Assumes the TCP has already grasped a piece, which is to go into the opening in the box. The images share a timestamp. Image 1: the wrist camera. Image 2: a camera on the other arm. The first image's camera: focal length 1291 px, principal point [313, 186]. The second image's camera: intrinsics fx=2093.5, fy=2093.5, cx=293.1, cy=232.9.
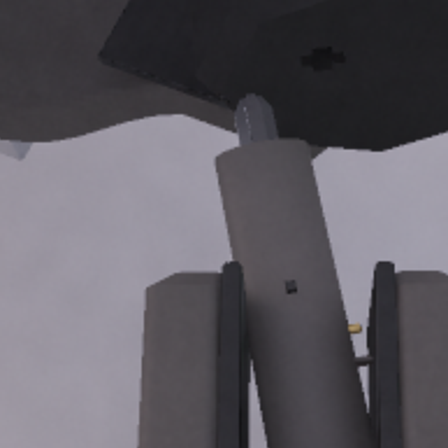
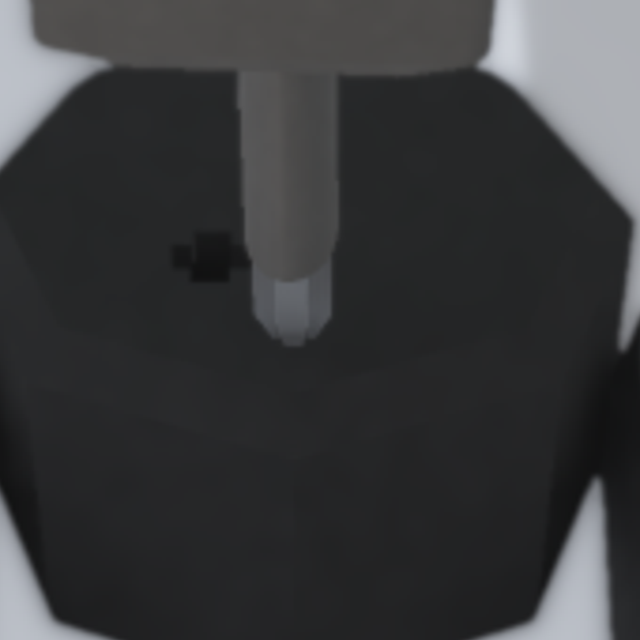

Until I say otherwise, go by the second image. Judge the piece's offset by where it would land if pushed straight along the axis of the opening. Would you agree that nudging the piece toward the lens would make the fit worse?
Yes
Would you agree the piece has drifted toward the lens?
Yes
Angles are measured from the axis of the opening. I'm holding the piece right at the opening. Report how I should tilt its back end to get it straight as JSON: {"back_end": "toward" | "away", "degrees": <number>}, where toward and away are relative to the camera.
{"back_end": "toward", "degrees": 6}
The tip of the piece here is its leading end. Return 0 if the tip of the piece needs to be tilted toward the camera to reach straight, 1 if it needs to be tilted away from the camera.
1
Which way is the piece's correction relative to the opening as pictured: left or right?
Left
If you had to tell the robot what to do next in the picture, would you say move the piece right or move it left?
I'd say move it left.
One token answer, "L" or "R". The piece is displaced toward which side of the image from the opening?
R
